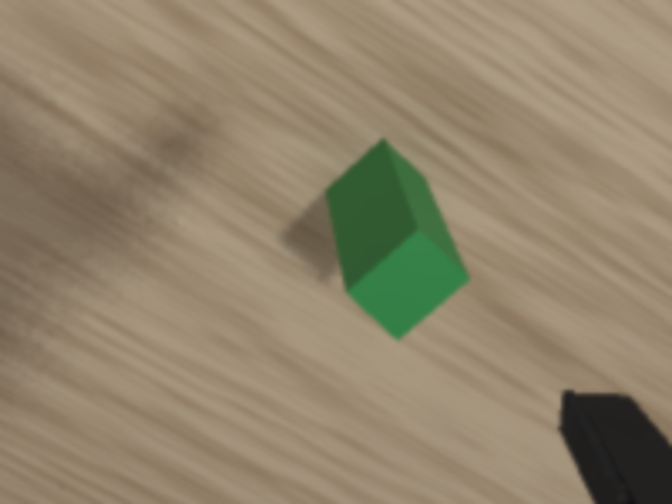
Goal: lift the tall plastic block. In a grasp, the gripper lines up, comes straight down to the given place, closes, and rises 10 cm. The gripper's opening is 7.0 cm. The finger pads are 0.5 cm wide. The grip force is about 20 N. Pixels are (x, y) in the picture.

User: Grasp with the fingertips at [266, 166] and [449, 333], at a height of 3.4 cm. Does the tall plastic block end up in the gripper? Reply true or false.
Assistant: true
